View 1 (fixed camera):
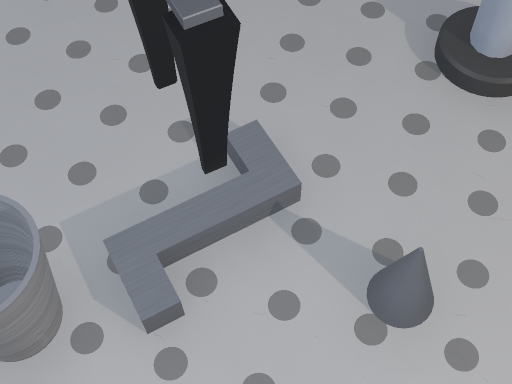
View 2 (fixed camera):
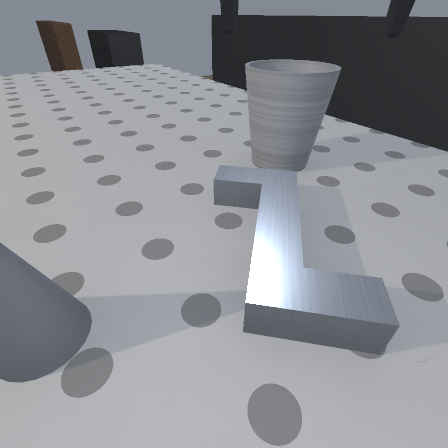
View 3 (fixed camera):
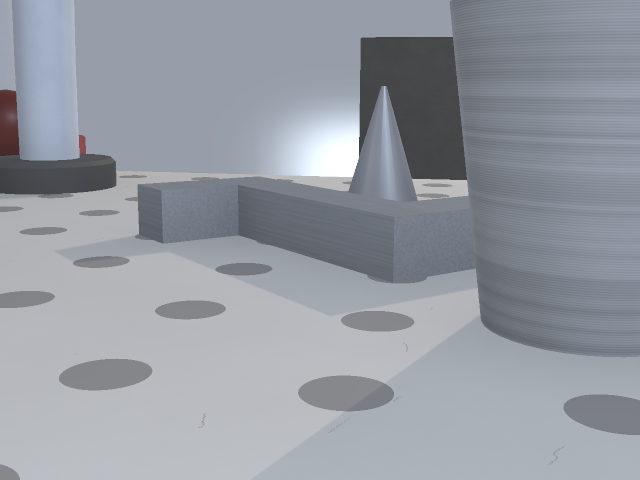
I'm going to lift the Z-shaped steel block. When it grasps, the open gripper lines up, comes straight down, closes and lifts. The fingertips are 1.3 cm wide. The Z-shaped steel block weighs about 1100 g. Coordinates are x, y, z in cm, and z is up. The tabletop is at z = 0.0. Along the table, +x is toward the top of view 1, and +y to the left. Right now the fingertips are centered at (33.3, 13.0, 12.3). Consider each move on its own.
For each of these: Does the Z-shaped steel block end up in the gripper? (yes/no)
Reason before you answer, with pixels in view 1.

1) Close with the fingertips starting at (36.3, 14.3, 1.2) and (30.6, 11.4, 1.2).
Open fingertips: (190, 185) and (228, 254)
Their height above the table: 1.2 cm
Way in: clear.
The fingers overlap it by 1.2 cm from their tips.
Width at the pads: 2.7 cm
Once gripped, the pads press on it head-on.
Weight: about 1100 g
Center of mass: (205, 219), 0.2 cm horizontally from the middle of where it's gripped
The pads can hold that.
Answer: yes

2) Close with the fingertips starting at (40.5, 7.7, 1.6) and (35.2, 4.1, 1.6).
Open fingertips: (278, 134) and (329, 193)
Their height above the table: 1.6 cm
Way in: clear.
Between the pads: nothing. They close 0.4 cm to the side of it.
Answer: no

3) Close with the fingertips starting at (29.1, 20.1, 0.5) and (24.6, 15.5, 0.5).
Open fingertips: (102, 278) and (163, 341)
Their height above the table: 0.5 cm
Way in: clear.
The fingers overlap it by 1.9 cm from their tips.
They meet a corner or a slope.
That's too steep for friction to hold.
Answer: no

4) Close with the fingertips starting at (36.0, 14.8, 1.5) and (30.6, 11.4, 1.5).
Open fingertips: (182, 186) and (227, 252)
Their height above the table: 1.5 cm
Way in: clear.
The fingers overlap it by 0.9 cm from their tips.
Width at the pads: 2.8 cm
Once gripped, the pads press on it head-on.
Weight: about 1100 g
Center of mass: (205, 219), 0.1 cm horizontally from the middle of where it's gripped
The pads can hold that.
Answer: yes

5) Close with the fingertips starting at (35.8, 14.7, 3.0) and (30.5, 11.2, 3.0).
Open fingertips: (181, 177) and (230, 243)
Their height above the table: 3.0 cm
Way in: clear.
Between the pads: nothing. They close 0.6 cm short of it.
Answer: no
